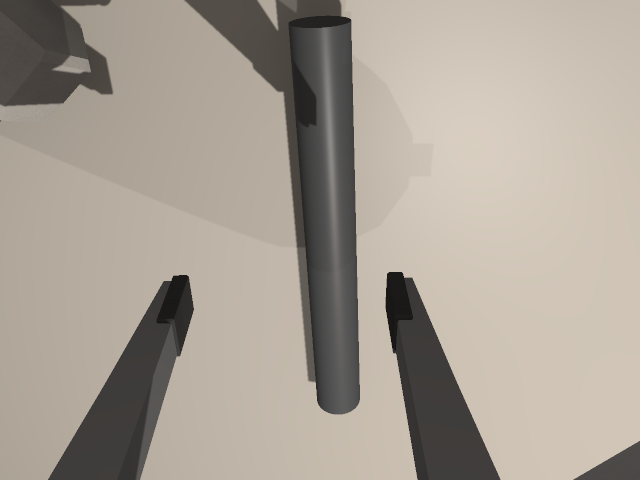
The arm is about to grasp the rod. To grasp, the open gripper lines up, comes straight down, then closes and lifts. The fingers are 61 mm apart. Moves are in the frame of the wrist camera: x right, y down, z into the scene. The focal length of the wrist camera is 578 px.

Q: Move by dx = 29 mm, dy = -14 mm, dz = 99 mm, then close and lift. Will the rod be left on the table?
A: No.

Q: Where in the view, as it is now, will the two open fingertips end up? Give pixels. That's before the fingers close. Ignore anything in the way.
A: [296, 245] and [422, 243]

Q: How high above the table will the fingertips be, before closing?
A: 12 mm

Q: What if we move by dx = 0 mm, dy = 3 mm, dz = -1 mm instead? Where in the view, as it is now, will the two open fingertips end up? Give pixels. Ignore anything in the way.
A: [191, 302] and [386, 299]

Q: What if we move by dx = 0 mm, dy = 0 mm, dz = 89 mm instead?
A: [234, 275] and [364, 273]
